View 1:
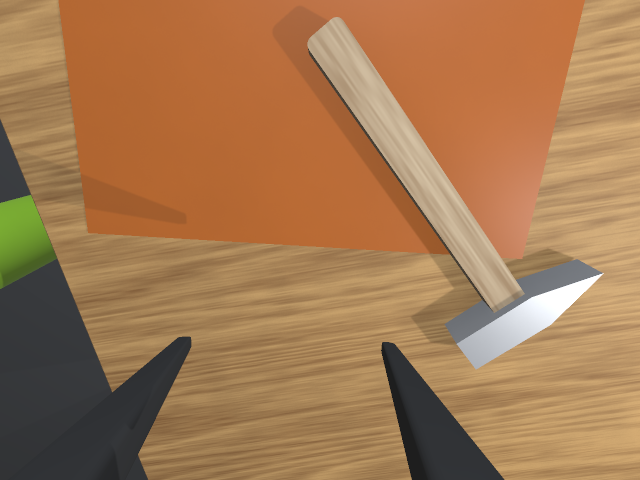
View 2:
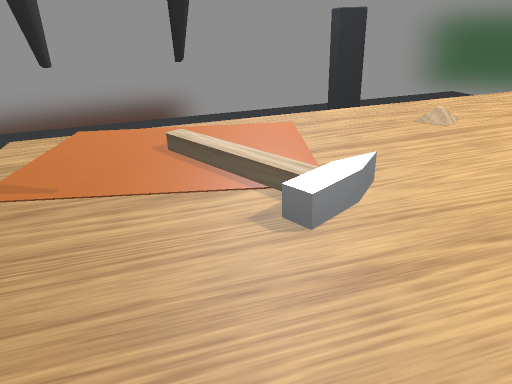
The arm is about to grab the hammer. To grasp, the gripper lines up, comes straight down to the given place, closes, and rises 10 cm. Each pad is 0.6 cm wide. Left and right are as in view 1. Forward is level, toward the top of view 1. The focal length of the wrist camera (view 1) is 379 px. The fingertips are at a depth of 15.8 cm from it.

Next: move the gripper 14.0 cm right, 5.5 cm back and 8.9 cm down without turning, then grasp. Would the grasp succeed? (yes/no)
no
